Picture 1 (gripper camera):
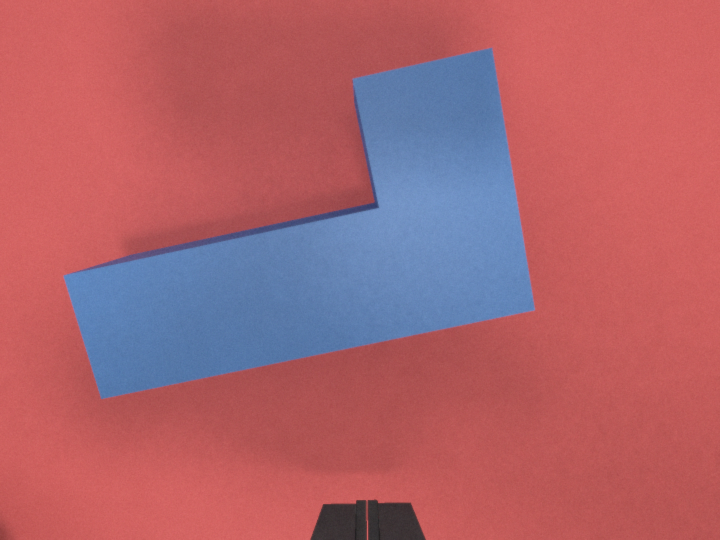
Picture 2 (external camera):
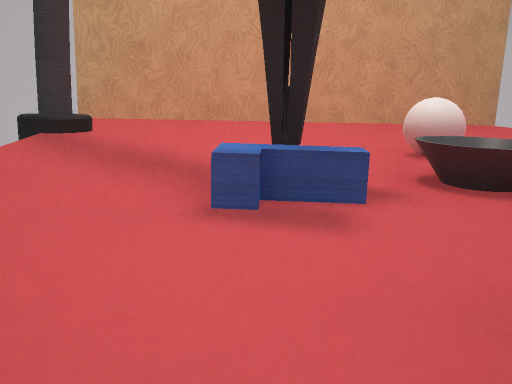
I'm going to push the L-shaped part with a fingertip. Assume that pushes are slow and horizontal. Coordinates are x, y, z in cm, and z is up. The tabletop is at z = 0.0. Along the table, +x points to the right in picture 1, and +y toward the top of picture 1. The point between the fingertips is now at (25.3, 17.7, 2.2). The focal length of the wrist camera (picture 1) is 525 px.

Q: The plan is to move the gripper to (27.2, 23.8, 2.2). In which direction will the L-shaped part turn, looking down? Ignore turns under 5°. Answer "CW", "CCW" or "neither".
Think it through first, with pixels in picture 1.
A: The push goes from (367, 523) to (478, 219).
In picture 1, it goes mostly up.
The center of mass is at (332, 249). Projected to the push's height, it's at (329, 255).
The push's line passes right of the center of mass.
Pushing up, right of the center of mass, turns it counterclockwise.
Answer: CCW
